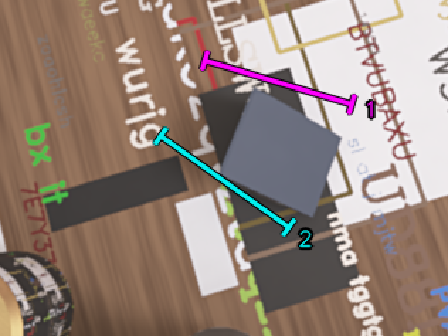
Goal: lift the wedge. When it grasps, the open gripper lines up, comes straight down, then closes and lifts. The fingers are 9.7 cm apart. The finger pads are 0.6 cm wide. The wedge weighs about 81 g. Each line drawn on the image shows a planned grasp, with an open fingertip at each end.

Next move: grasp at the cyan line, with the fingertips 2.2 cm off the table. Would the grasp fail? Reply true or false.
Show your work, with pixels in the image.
Open fingertips: (160, 136) and (288, 227)
Way in: clear.
The fingers overlap it by 2.5 cm from their tips.
They only catch its edge, so the first finger pushes it aside.
Answer: true
